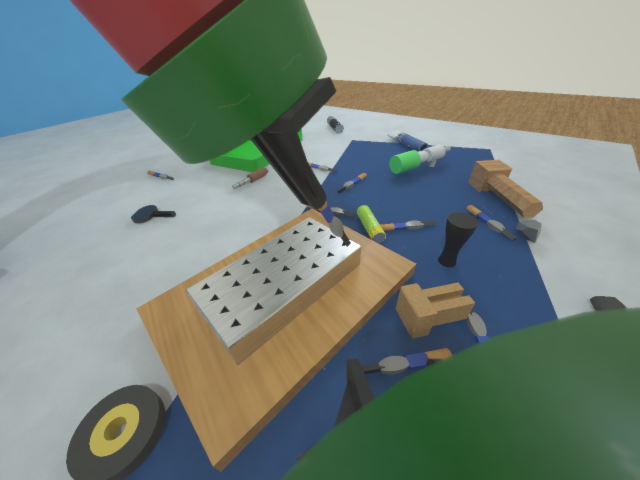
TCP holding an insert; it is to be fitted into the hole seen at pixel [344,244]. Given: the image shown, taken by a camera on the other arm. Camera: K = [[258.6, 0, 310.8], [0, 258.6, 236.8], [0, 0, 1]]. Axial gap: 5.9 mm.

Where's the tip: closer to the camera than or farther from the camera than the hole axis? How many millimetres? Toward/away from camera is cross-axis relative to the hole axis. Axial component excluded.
7.1 mm closer
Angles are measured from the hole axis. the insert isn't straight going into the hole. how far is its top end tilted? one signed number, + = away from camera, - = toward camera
-12°
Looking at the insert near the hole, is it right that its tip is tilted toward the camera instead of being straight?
No
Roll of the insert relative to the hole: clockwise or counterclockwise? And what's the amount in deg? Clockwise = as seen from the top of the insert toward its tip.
Hard to tell from this view: probably between 2° counterclockwise and 61° counterclockwise. I'd look again from closer, or from another side.
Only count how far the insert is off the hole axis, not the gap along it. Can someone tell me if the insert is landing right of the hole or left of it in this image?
It's landing right of it.
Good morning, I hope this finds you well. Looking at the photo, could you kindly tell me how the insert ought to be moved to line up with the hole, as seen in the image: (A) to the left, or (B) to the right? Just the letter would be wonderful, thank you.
A
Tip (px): (348, 244)
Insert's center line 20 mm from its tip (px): (337, 228)
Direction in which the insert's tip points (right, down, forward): [0.47, 0.58, 0.66]
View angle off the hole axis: 49°
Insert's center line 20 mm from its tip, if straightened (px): (349, 223)
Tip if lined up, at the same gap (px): (344, 238)
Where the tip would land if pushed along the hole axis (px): (347, 250)
